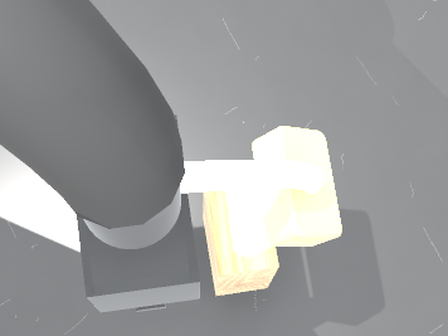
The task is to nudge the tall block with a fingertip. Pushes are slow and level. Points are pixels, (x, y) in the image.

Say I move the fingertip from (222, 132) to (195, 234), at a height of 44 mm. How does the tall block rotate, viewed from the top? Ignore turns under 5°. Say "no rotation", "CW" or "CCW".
CCW

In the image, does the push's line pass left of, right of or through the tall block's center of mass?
Left of it

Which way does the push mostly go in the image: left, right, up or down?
down
